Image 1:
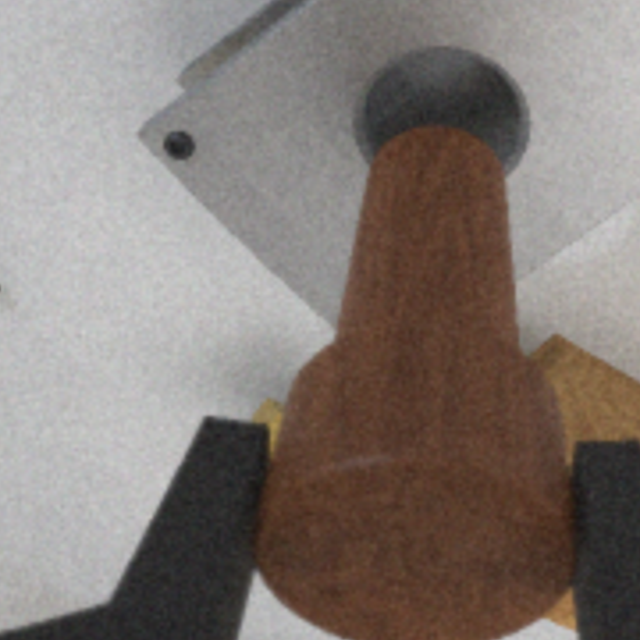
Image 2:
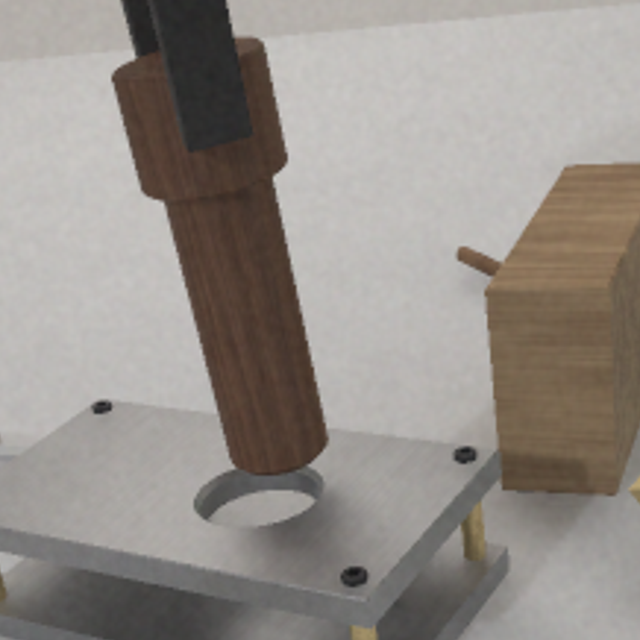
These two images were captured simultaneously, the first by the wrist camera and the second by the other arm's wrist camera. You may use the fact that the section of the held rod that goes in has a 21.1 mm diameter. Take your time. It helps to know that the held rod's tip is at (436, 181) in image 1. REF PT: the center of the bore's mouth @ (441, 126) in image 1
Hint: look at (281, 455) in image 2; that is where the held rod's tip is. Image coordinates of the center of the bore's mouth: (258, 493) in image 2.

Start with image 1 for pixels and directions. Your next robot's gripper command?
Tilt the held rod's back end 3° away from the viewer, pivoting on its leading end. Move the held rod 6.2 mm toward the viewer. Then guide it straight in.
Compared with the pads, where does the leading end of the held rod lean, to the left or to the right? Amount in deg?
0°
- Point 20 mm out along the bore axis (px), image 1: (436, 186)
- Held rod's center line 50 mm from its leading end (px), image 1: (425, 369)
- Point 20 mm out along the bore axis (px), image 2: (242, 408)
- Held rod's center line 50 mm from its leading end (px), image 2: (227, 227)
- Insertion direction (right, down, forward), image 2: [0.14, 0.85, 0.51]
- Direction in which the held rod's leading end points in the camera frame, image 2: [0.18, 0.84, 0.51]
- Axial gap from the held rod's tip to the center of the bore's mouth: 7.4 mm
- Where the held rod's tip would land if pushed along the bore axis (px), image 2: (286, 486)
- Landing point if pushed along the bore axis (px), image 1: (438, 159)
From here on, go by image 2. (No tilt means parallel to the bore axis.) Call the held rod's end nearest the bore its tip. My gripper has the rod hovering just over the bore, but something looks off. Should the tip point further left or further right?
Further left.
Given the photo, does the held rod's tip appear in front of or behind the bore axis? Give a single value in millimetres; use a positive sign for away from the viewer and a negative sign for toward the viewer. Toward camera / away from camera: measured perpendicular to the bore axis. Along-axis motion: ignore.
0.8
